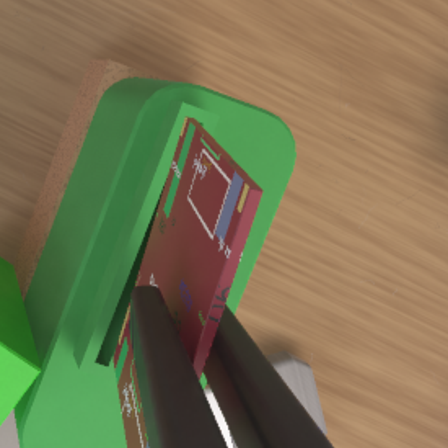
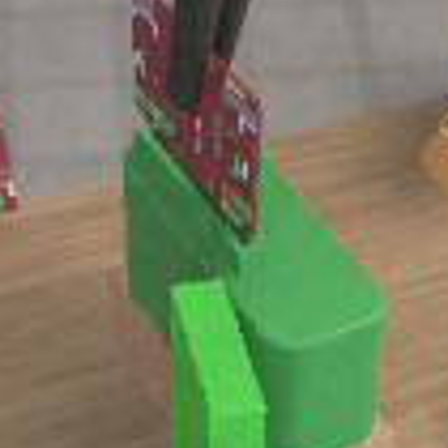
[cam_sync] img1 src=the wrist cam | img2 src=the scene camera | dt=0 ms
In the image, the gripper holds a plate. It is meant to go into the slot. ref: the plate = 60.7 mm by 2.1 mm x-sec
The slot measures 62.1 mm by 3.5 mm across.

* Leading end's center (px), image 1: [152, 243]
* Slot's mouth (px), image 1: [148, 245]
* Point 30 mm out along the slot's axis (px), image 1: [187, 283]
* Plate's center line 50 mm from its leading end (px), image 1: [192, 354]
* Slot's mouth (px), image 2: [199, 184]
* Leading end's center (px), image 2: [194, 170]
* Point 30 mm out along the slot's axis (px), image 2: [199, 102]
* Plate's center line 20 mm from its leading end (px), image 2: [194, 124]
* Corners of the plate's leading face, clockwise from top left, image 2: [136, 111], [142, 108], [255, 233], [249, 236]
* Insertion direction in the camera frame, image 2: [0.01, 0.65, 0.76]
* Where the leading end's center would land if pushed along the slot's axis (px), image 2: [194, 182]
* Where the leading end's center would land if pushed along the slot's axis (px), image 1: [147, 238]
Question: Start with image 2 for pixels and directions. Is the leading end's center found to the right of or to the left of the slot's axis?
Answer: Left
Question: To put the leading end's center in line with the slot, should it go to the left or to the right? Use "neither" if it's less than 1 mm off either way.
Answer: Right
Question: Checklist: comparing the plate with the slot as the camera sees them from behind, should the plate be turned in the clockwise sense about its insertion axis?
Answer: Yes
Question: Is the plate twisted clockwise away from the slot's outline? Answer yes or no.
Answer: No
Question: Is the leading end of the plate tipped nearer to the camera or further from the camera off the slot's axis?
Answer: Further
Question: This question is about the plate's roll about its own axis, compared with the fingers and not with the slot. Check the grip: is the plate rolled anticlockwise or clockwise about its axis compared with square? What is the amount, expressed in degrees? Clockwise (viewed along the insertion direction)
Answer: Clockwise, 13 degrees
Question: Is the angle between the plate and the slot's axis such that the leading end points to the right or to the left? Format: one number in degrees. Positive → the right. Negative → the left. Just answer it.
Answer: 0
